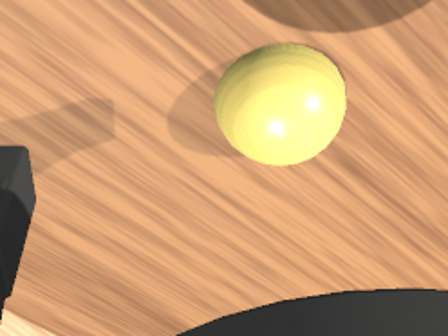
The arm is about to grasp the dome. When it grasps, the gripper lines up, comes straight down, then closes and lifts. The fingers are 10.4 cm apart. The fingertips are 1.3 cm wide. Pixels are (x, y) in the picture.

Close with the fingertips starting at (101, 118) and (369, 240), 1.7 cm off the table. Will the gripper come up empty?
Yes
